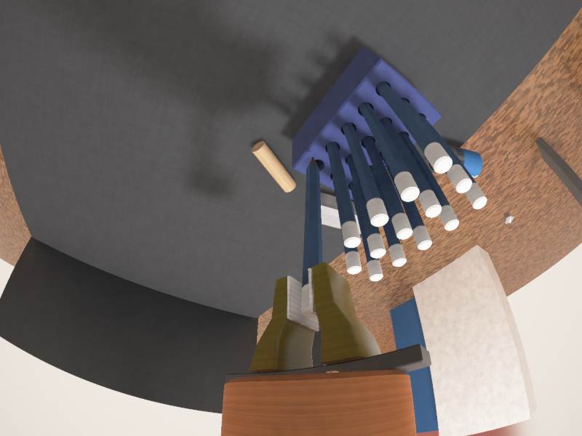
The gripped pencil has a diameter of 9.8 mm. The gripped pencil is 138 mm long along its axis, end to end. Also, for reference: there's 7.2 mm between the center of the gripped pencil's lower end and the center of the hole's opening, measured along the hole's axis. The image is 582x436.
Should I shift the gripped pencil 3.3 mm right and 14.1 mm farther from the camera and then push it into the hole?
No. Tilt the gripped pencil's tail end 3 degrees right and 6 degrees farther from the camera, pivoting on its leading end. Then make that move, and guide it straight in.
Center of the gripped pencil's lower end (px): [312, 157]
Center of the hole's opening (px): [317, 165]
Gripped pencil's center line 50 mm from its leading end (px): [313, 192]
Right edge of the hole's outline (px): [324, 164]
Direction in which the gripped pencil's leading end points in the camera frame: [0.06, -0.66, 0.75]
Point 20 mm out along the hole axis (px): [319, 179]
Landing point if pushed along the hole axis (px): [312, 152]
